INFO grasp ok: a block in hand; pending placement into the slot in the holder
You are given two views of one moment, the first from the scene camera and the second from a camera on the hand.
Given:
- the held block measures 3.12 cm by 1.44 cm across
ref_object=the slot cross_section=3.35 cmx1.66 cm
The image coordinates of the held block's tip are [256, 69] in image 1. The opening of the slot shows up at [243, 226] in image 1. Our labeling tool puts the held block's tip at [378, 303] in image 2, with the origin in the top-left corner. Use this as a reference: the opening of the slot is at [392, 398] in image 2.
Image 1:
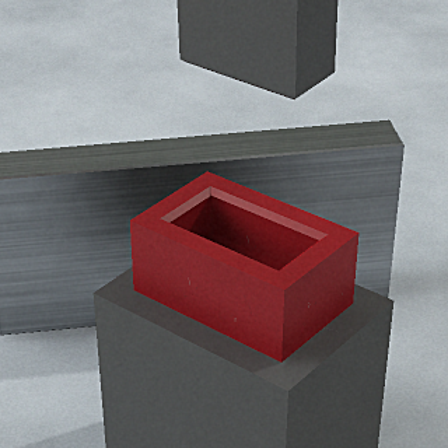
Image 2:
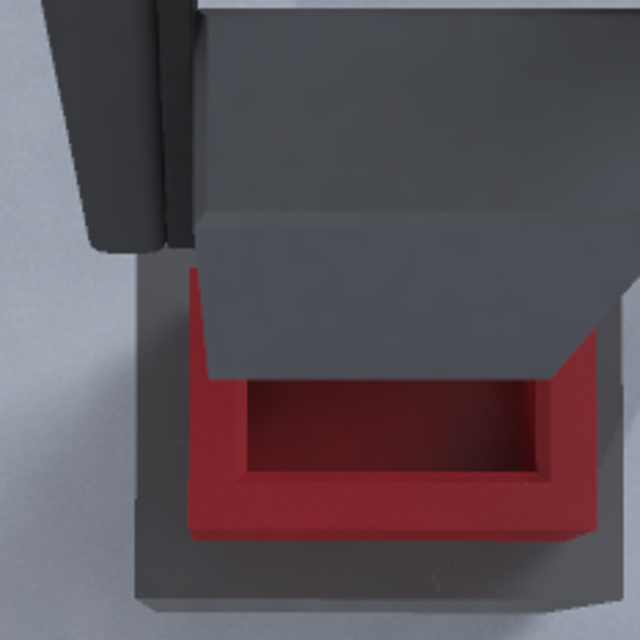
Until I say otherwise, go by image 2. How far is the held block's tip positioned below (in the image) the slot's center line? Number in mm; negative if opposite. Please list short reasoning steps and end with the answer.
Lower end at [378, 303], slot at [392, 398]
Gap along the axis ≈ 43.7 mm
Pushed straight in, it lands at [350, 376]
Its miss has a component of 21.6 px toward the top of the picture
Scale that way ≈ 8.66 px/mm
Offset = 21.6 / 8.66 = 2.5 mm
Final answer: -2.5
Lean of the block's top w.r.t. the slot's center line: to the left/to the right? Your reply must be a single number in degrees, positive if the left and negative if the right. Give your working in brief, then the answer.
Lower end at [378, 303]
50 mm back along its center line: [433, 128]
If it were straight, that would be at [434, 156]
The difference has a component of 1.3 px to the left
At about 15.29 px/mm, that's 1.3 / 15.29 = 0.1 mm
Its top leans asin(0.1 / 50) = 0° that way
Final answer: 0
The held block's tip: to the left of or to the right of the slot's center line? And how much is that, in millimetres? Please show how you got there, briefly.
Lower end at [378, 303], slot at [392, 398]
Gap along the axis ≈ 43.7 mm
Pushed straight in, it lands at [350, 376]
Its miss has a component of 42.4 px to the left
Scale that way ≈ 8.67 px/mm
Offset = 42.4 / 8.67 = 4.9 mm
Final answer: left, 4.9 mm
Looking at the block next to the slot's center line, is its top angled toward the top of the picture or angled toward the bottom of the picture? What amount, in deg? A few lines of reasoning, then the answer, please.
Lower end at [378, 303]
50 mm back along its center line: [433, 128]
If it were straight, that would be at [434, 156]
The difference has a component of 27.7 px toward the top of the picture
At about 15.18 px/mm, that's 27.7 / 15.18 = 1.8 mm
Its top leans asin(1.8 / 50) = 2° that way, so its lower end points toward the bottom of the picture
Final answer: up, 2°
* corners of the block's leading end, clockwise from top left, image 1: [185, 62], [221, 40], [329, 76], [294, 99]
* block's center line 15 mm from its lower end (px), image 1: [255, 3]
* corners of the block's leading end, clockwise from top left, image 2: [218, 235], [537, 235], [539, 371], [218, 371]
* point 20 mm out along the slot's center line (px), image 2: [408, 370]
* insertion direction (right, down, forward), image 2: [0.00, 0.04, 1.00]
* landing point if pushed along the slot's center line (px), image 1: [252, 237]
